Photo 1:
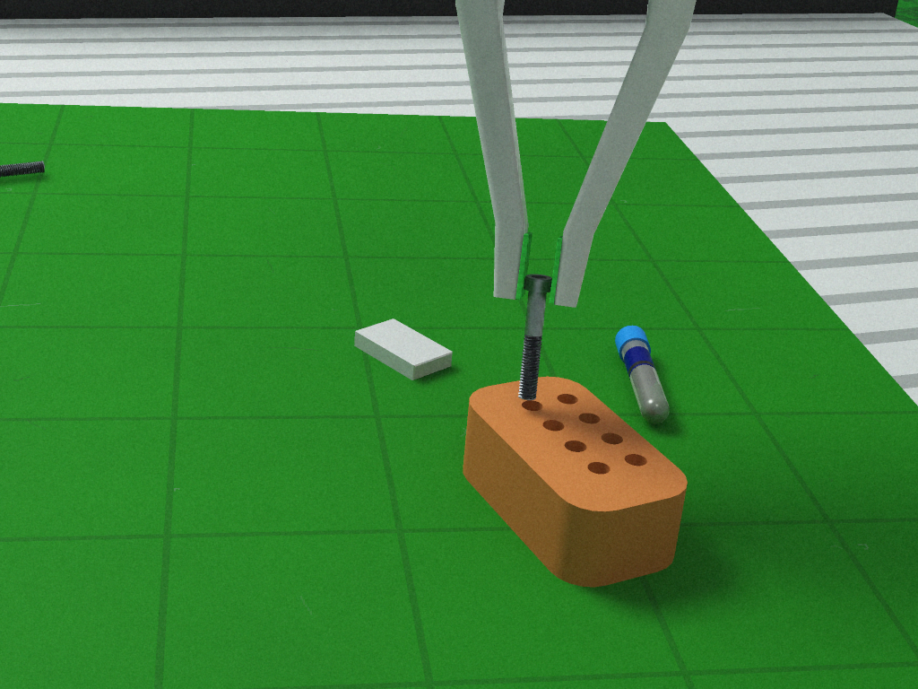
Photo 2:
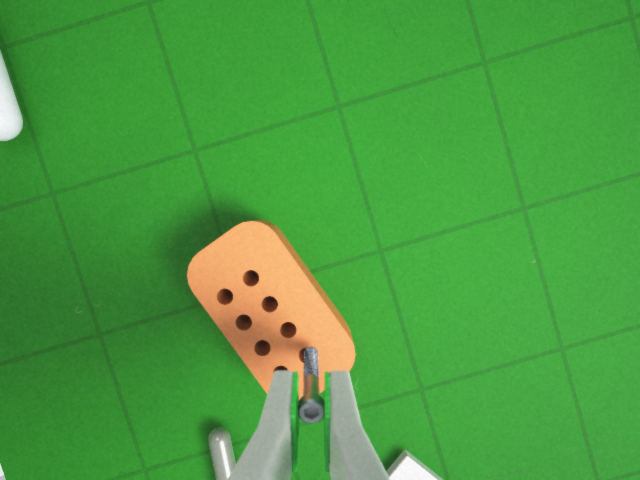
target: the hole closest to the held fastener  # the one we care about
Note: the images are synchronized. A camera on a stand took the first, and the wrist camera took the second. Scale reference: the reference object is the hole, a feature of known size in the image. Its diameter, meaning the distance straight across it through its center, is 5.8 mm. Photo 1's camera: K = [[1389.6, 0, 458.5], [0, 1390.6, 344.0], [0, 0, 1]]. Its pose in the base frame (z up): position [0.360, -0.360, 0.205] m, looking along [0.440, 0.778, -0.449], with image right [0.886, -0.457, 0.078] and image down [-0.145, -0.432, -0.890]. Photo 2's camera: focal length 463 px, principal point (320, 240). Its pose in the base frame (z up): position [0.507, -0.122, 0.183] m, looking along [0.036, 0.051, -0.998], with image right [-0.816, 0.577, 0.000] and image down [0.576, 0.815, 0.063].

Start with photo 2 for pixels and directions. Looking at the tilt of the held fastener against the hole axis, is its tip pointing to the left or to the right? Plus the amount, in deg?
left, 2.2°
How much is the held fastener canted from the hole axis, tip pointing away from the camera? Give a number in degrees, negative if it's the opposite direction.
-11.7
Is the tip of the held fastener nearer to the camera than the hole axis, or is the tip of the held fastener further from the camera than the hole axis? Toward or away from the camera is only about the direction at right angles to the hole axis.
nearer
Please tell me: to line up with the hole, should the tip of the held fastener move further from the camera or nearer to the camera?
further
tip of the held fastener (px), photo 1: (527, 397)
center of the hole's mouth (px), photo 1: (532, 405)
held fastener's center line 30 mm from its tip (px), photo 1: (537, 289)
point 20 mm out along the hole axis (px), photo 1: (540, 339)
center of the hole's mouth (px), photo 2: (306, 355)
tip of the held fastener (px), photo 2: (311, 352)
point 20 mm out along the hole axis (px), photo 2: (304, 375)
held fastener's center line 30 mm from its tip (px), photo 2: (311, 405)
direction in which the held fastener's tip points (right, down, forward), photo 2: [-0.02, -0.27, 0.96]
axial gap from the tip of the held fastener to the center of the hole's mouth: 3 mm
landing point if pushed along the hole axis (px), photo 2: (311, 349)
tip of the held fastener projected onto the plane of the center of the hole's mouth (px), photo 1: (525, 408)
